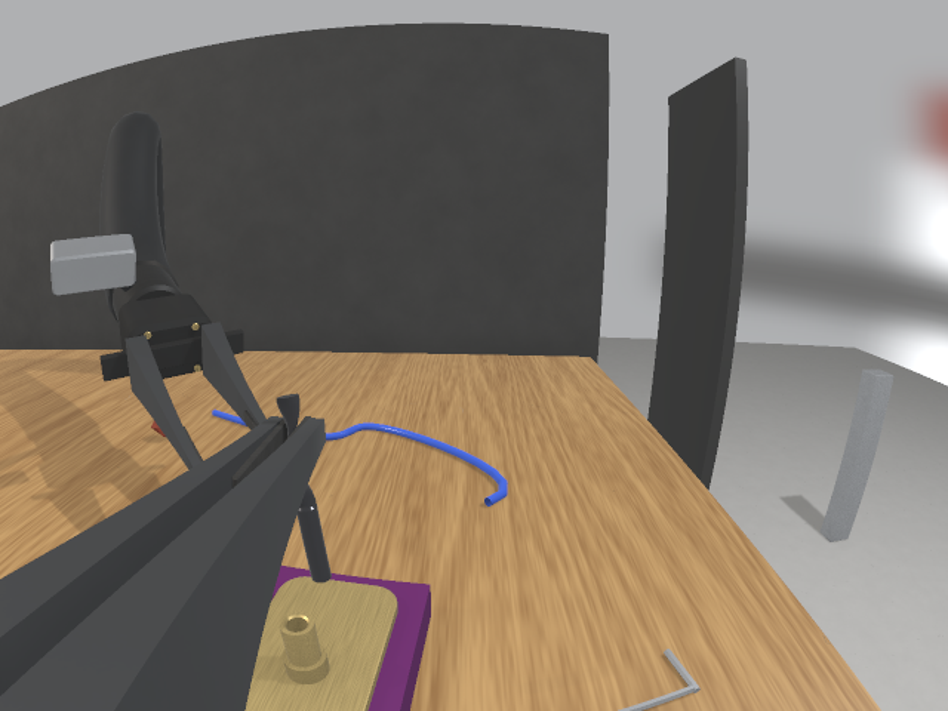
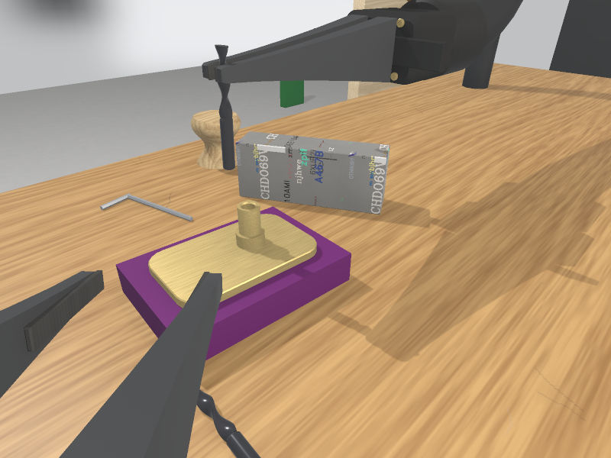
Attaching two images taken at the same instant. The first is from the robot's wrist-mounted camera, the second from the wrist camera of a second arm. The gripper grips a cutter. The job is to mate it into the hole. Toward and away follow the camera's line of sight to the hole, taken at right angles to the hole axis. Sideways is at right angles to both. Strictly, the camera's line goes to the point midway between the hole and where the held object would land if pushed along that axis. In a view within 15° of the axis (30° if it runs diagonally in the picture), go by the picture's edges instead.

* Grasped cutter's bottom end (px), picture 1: [322, 578]
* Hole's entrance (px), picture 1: [296, 623]
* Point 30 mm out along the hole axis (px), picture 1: [282, 555]
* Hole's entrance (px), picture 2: [248, 205]
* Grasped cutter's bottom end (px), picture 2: [229, 168]
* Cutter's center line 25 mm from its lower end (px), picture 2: [226, 124]
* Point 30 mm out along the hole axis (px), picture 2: [245, 154]
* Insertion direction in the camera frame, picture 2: [-0.01, 0.86, 0.51]
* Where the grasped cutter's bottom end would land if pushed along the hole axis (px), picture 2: [232, 200]
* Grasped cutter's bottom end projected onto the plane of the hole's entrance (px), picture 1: [329, 621]
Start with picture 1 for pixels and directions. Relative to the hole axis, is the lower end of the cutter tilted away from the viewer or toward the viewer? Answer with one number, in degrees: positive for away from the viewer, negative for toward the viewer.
-2
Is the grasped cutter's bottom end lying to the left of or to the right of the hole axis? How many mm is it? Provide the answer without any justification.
11.6 mm right
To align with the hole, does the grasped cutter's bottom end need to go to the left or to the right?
Left
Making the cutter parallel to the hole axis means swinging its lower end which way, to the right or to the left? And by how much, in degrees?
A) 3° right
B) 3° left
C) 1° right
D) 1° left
B
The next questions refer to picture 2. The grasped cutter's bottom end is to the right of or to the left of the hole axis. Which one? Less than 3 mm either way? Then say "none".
Left
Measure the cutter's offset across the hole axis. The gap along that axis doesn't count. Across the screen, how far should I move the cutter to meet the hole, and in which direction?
8.9 mm to the right
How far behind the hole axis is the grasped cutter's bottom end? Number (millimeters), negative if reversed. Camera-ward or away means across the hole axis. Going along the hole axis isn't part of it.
7.6
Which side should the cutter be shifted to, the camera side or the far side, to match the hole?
The camera side, 7.6 mm.
